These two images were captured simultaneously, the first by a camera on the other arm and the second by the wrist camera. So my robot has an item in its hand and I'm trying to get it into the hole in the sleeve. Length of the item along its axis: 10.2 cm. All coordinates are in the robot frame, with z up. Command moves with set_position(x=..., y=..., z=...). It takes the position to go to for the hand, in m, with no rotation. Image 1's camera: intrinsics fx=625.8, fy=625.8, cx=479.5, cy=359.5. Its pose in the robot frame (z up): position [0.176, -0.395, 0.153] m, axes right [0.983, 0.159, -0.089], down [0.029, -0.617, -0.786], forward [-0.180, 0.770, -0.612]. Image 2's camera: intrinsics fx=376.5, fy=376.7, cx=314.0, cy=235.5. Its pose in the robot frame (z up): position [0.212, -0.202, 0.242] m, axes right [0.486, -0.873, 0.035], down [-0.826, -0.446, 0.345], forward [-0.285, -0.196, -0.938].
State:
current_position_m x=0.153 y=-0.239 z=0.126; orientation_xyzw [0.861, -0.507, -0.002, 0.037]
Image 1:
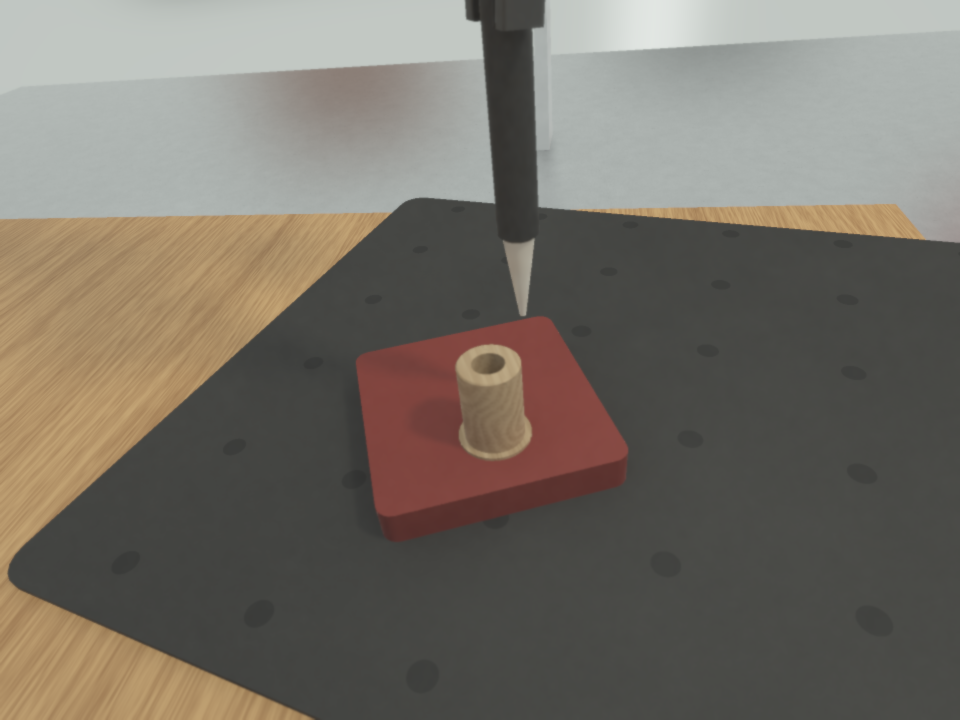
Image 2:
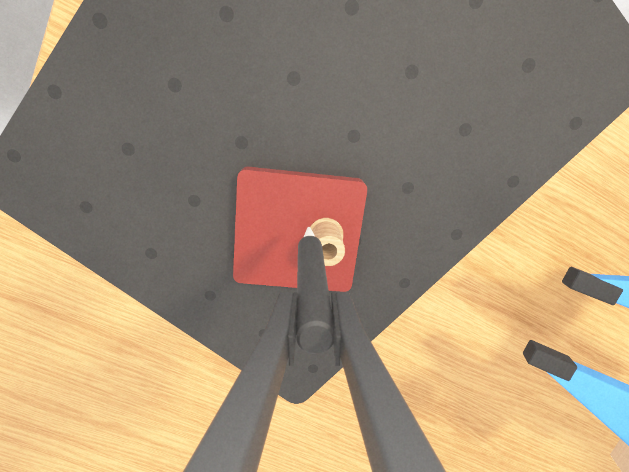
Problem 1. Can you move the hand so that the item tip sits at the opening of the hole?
set_position(x=0.145, y=-0.257, z=0.121)

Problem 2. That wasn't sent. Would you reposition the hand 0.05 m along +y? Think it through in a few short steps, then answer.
Now at x=0.153 y=-0.239 z=0.126
Move by x=0.000 y=0.050 z=0.000
x: 0.153 + 0.000 = 0.153
y: -0.239 + 0.050 = -0.189
z: 0.126 + 0.000 = 0.126
So: set_position(x=0.153, y=-0.189, z=0.126)
